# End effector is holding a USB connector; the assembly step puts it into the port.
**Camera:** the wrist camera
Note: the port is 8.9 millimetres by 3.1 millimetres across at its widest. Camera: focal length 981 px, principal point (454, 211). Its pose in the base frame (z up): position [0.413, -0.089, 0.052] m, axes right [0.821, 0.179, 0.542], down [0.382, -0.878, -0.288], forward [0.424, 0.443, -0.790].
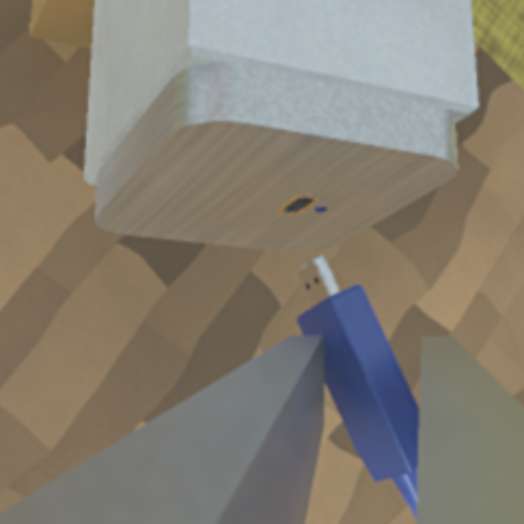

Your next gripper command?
Tilt the USB connector's rear end 23.6° to the left and 7.8° toward the viewer, pivoting on its tip. Move the USB connector 2 mm to the left and 1 mm away from the viewer. Then slide it straight in.

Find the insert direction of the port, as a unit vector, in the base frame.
[-0.28, 0.96, 0.00]

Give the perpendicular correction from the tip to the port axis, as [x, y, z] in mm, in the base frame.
[-1.2, -0.3, -2.0]

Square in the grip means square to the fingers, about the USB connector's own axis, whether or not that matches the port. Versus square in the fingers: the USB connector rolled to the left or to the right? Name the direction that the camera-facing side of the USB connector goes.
Right

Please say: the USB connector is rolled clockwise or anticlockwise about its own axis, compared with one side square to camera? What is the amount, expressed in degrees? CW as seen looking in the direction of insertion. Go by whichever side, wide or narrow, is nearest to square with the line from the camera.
Clockwise, 28.9°

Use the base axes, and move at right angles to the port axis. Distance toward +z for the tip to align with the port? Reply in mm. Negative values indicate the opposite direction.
-2
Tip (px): (310, 263)
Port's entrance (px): (297, 205)
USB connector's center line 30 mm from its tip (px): (384, 425)
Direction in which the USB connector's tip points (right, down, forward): [-0.43, -0.90, 0.10]
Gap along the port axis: 11 mm
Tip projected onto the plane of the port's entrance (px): (309, 202)
